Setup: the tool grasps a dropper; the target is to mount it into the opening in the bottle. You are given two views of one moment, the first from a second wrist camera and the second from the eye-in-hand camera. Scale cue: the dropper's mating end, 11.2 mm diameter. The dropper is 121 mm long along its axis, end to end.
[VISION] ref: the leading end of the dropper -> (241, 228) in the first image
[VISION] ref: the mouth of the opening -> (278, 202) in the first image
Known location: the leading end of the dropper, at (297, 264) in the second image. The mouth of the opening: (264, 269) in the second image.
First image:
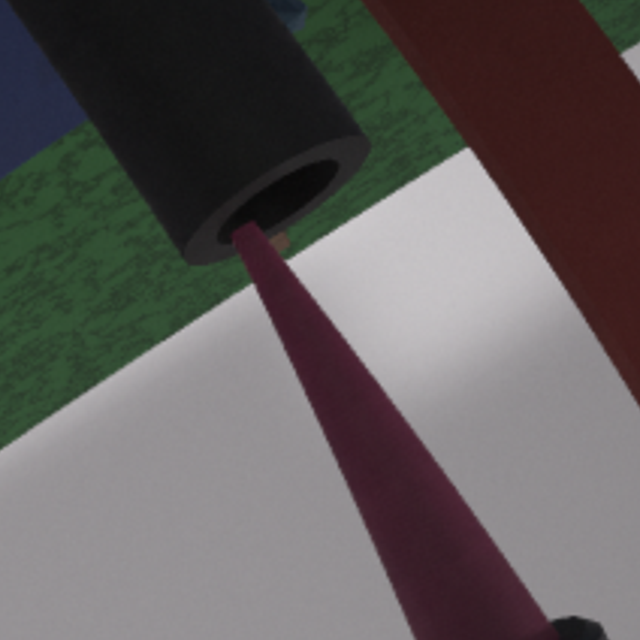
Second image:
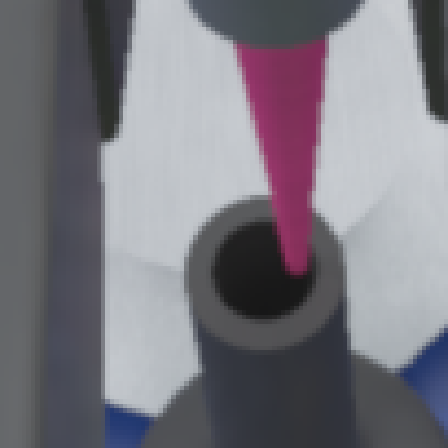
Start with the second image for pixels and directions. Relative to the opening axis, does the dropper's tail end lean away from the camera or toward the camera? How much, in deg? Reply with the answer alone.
away, 7 degrees
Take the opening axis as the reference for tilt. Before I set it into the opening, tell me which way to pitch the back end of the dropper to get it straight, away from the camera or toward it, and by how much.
Toward the camera by 7°
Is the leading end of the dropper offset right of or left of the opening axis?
right
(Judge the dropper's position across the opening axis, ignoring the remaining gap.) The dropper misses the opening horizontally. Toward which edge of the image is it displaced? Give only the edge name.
right
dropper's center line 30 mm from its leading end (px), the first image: (434, 549)
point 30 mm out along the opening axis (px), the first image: (482, 520)
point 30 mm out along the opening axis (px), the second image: (244, 104)
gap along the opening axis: 0.3 mm
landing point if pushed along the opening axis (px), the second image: (297, 266)
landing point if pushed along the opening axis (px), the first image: (240, 225)
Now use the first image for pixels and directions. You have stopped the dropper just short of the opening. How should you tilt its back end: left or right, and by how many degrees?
Right, 2°
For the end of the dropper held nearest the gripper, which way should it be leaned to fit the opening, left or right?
right
